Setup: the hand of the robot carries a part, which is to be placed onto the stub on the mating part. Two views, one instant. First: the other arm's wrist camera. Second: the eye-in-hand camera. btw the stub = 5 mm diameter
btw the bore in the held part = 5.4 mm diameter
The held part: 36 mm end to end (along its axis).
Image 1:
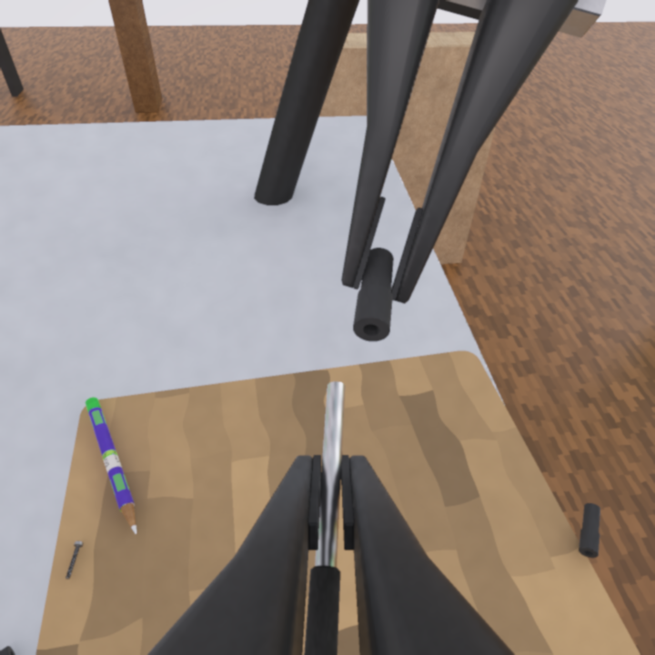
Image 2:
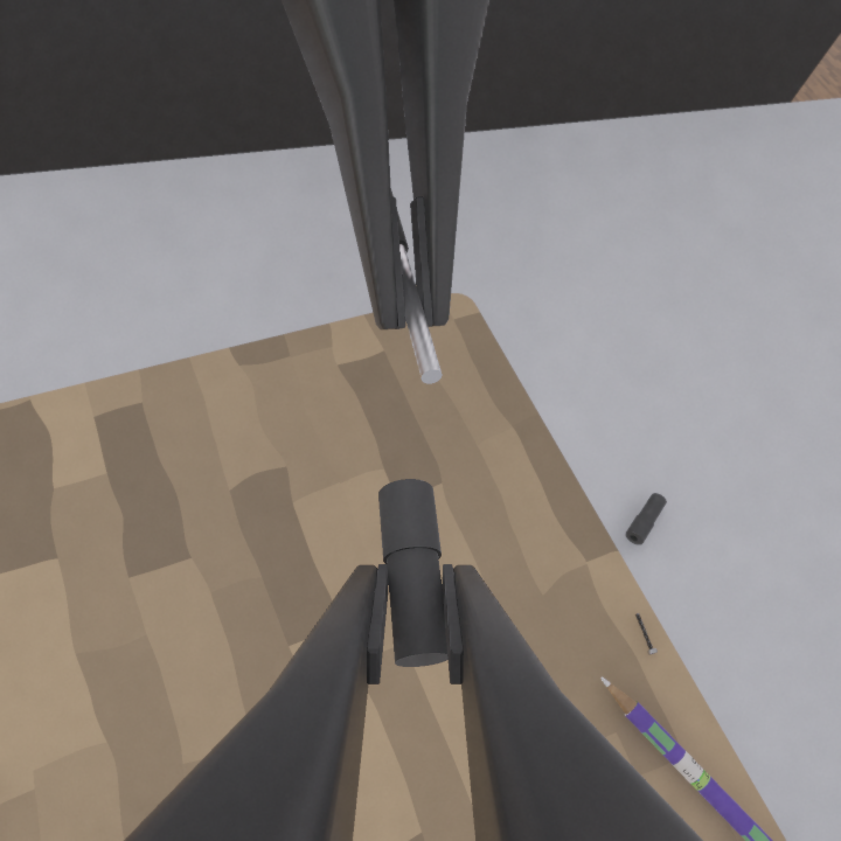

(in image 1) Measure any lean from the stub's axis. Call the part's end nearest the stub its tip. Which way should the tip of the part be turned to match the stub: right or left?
Right
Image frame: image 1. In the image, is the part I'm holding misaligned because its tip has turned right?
No
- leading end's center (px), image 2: [405, 491]
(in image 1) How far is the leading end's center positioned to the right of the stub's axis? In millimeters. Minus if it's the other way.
10
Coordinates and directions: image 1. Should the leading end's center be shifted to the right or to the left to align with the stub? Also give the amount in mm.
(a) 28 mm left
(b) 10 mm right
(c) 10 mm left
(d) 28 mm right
c
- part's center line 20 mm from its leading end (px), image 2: [414, 580]
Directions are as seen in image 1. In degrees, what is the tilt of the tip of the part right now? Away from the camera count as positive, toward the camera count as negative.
-6°
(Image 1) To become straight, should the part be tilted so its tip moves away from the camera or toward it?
It should be tilted so its tip moves away from the camera.
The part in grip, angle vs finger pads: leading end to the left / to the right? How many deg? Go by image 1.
right, 6°
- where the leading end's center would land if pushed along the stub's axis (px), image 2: [386, 400]
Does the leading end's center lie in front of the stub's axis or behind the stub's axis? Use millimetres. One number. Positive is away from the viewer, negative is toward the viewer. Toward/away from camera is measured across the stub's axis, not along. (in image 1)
8
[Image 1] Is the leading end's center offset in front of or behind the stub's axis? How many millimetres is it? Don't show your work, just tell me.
behind, 8 mm
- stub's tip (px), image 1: [336, 386]
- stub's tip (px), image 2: [431, 376]
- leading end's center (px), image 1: [371, 330]
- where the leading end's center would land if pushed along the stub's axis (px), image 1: [370, 401]
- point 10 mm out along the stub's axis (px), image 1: [338, 356]
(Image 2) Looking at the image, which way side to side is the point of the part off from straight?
Right
